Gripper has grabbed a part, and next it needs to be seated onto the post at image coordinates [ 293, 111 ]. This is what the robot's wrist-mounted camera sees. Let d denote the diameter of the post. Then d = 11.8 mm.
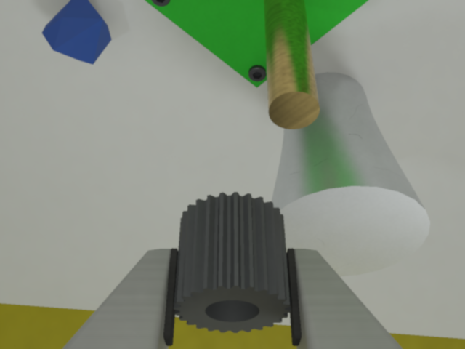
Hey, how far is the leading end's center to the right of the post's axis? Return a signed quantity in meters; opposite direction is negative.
-0.016

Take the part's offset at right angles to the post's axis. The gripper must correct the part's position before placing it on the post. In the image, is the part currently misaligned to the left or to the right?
To the left

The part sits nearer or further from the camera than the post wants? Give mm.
Further, 25 mm.

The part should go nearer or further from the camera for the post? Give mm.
Nearer, 25 mm.

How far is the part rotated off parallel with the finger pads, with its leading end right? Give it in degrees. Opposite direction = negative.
0

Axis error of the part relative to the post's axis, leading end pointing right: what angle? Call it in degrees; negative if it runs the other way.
-1
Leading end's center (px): (232, 222)
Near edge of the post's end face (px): (294, 91)
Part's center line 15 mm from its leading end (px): (232, 276)
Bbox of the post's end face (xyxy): [268, 91, 319, 129]
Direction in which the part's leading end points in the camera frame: [0.00, -0.78, 0.62]
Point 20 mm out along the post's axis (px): (299, 177)
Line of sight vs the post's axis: 43°
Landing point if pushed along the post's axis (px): (233, 181)
